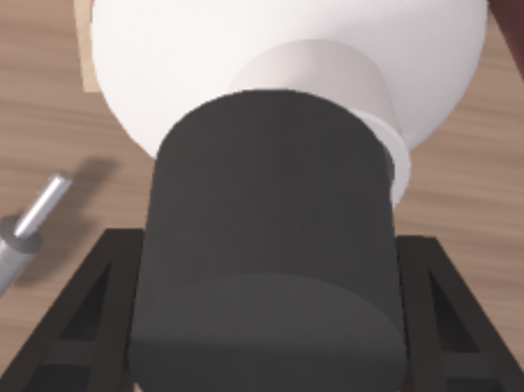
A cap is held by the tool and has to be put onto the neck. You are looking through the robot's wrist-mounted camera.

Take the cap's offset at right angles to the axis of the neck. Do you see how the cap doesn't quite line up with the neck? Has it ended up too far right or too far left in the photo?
It's ended up too far left.
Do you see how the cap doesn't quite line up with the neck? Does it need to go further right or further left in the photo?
It needs to go further right.
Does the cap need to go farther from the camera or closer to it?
Farther from the camera, by 5.1 mm.
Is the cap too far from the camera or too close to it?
Too close to the camera, by 5.1 mm.
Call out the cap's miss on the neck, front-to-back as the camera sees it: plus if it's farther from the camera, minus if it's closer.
-5.1 mm
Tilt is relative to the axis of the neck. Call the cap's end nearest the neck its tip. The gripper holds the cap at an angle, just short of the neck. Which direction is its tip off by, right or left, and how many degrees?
Right, 7 degrees
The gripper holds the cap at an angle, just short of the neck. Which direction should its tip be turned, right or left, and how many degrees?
Left, 7 degrees
